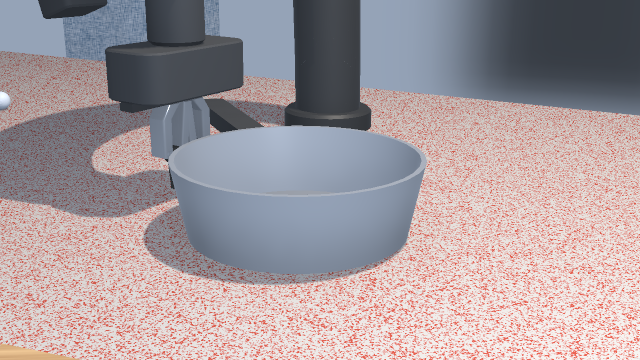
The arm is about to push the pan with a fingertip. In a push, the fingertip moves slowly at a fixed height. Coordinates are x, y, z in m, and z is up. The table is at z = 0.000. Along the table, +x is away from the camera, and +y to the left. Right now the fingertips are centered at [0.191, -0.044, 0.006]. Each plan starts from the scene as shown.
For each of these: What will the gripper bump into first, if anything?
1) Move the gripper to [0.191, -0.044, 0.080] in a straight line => Nothing
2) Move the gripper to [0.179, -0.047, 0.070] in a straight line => Nothing
